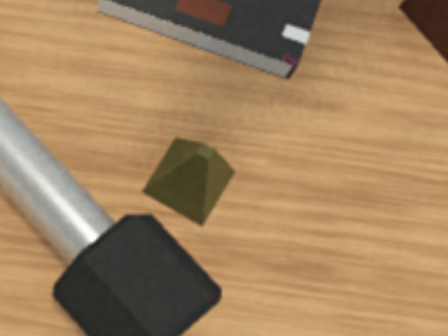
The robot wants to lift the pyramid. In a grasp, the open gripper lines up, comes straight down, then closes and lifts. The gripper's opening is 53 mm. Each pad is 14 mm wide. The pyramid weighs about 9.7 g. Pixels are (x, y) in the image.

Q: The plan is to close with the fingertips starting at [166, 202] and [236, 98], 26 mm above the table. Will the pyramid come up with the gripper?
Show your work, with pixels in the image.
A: Way in: clear.
The fingers overlap it by 5 mm from their tips.
Width at the pads: 8 mm
Once gripped, the pads press on it about 20° from head-on.
Weight: about 9.7 g
Center of mass: [193, 173], 0 mm horizontally from the middle of where it's gripped
The pads can hold that.
Answer: Yes.
